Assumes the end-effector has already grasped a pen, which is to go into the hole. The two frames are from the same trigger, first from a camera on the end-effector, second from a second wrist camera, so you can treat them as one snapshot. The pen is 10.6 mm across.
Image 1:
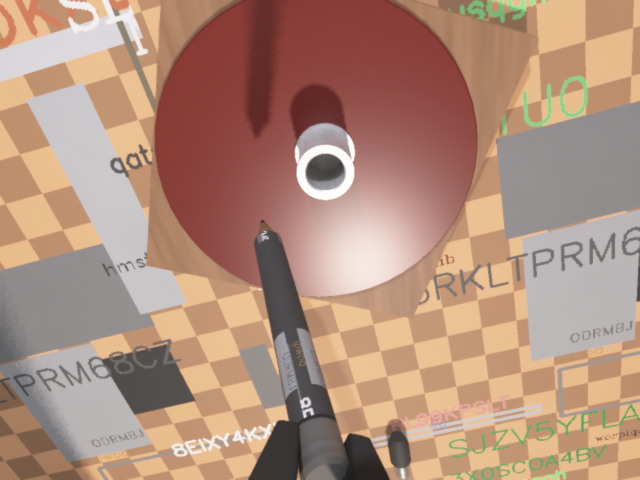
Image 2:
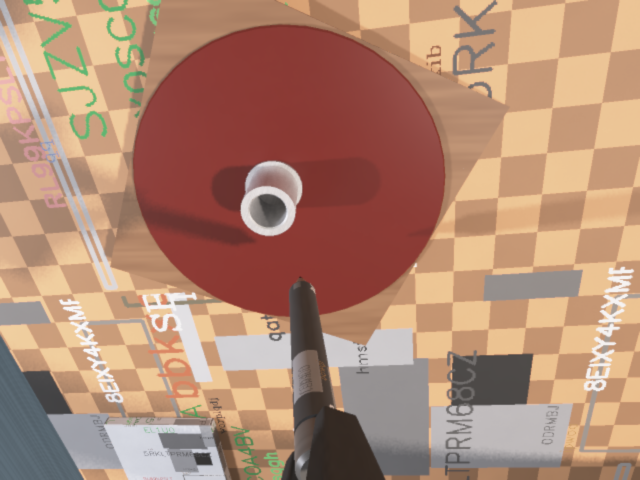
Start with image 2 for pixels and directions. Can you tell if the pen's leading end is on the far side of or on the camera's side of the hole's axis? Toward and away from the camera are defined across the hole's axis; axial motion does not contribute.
far side
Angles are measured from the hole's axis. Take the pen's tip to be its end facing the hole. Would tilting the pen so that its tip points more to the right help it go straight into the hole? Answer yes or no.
yes
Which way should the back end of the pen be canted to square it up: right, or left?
It should be canted left.
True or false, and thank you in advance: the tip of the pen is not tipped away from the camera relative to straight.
False
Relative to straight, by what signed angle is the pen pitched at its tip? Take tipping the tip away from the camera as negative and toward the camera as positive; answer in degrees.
-14°
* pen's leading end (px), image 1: x=262, y=220
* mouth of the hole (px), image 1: x=325, y=173
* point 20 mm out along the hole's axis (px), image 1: x=326, y=192
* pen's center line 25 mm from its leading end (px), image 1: x=270, y=253
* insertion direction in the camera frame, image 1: [0.00, -0.49, 0.87]
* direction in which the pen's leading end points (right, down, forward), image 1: [-0.23, -0.52, 0.82]
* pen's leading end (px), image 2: x=300, y=277
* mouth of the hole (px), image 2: x=268, y=211
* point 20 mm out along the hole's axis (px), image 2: x=262, y=233
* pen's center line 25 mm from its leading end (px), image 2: x=302, y=300
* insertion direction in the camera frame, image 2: [0.00, -0.49, 0.87]
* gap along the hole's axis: 8.7 mm
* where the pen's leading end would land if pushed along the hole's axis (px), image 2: x=301, y=266
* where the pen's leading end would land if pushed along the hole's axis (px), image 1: x=264, y=211
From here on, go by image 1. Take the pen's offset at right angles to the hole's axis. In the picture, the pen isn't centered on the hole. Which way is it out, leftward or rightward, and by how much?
Leftward, 23.0 mm
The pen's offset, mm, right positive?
-23.0 mm
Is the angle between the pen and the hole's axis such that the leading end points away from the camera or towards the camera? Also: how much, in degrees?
towards, 1°
